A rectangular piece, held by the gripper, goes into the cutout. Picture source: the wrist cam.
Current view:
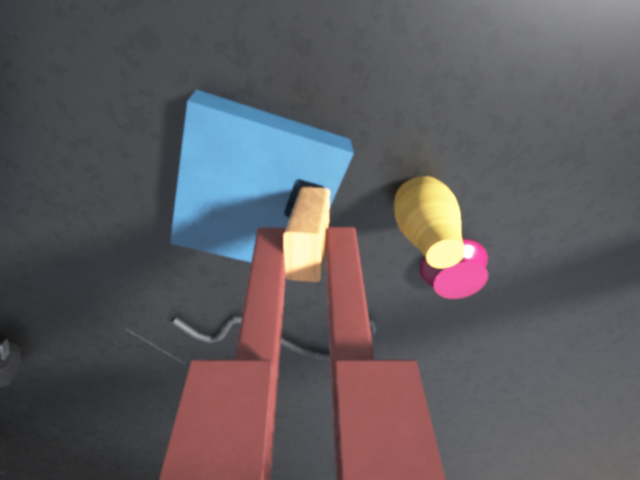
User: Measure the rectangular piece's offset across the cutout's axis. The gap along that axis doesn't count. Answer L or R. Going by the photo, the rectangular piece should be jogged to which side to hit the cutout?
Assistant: L

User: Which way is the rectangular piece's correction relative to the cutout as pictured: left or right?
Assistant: Left

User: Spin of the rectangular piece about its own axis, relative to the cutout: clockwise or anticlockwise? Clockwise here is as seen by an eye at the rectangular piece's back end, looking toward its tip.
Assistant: Anticlockwise
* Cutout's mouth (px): [303, 201]
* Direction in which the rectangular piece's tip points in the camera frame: [0.11, -0.49, 0.86]

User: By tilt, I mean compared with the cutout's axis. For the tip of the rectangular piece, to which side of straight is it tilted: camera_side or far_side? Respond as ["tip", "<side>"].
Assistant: ["tip", "far_side"]

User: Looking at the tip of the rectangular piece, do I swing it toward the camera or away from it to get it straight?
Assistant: Toward

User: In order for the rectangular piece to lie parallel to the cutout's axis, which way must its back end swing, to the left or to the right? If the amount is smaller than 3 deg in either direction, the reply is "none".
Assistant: Right
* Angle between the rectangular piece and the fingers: 13.2 deg
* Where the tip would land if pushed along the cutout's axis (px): [314, 205]

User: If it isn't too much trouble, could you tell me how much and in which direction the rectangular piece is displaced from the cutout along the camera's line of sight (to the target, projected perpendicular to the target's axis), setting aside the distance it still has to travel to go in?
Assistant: 3 mm away from the camera

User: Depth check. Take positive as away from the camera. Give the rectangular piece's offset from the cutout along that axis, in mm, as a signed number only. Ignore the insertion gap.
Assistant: +3
